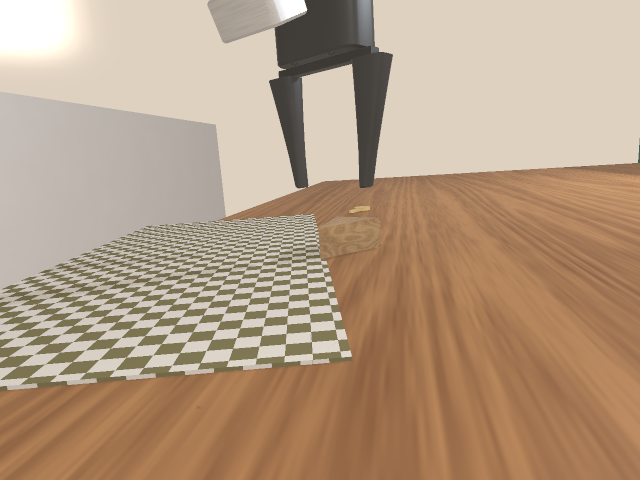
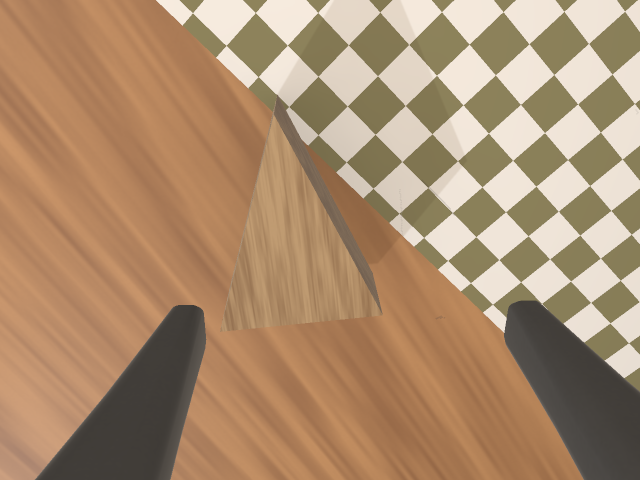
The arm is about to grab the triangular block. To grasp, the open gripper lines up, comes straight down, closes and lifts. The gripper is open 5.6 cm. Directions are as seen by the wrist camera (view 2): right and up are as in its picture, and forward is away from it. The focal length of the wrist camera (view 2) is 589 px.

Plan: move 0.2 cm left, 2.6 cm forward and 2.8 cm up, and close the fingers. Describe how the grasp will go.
It's held firmly, and lifts cleanly.

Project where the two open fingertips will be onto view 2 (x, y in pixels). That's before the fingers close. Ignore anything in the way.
[218, 187] and [460, 186]

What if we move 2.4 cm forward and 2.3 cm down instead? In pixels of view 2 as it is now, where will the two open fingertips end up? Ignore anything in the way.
[225, 411] and [473, 407]

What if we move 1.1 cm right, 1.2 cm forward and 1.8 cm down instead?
[270, 407] and [540, 402]

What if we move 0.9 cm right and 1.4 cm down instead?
[253, 403] and [553, 397]
